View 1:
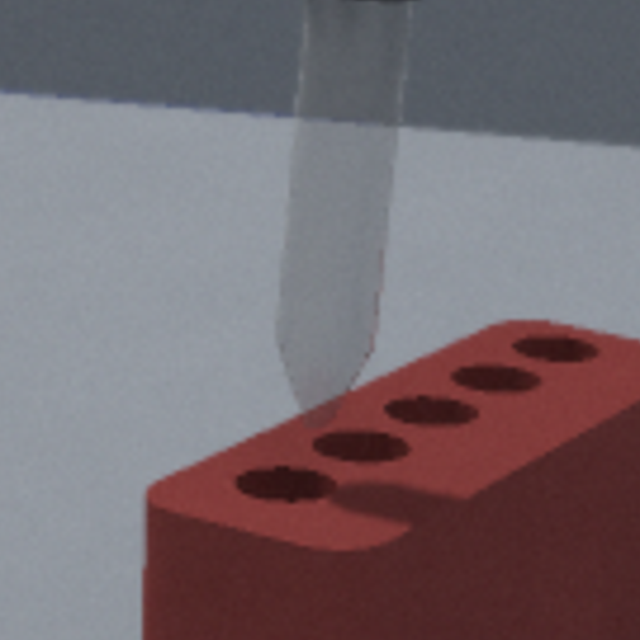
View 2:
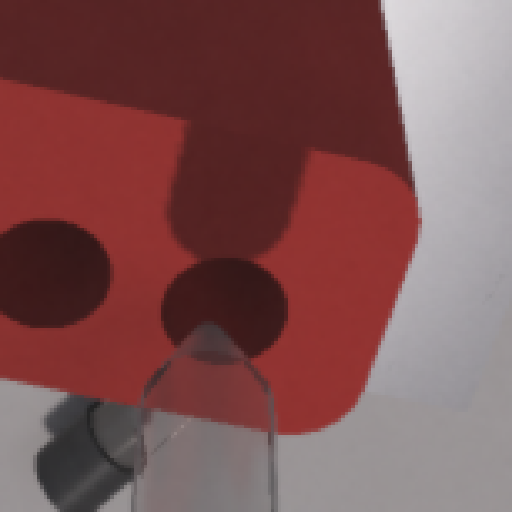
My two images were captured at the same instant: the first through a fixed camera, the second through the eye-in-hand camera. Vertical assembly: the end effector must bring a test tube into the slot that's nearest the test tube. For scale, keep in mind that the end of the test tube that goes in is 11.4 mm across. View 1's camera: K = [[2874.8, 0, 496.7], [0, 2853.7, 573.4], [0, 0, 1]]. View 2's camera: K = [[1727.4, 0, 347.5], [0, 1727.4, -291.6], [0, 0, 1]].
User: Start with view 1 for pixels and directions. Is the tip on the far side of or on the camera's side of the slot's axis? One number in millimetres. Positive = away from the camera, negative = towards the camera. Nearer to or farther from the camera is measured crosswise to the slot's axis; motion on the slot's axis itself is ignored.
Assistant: 0.6
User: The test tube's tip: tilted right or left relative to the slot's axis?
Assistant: Left
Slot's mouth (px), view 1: (285, 484)
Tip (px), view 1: (315, 424)
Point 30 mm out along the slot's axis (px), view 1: (295, 233)
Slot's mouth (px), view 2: (224, 311)
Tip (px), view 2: (208, 336)
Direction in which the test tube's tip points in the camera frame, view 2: [-0.07, -0.25, 0.97]
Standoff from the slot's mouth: 7.2 mm
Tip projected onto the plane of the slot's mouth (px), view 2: (208, 285)
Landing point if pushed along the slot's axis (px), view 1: (313, 483)
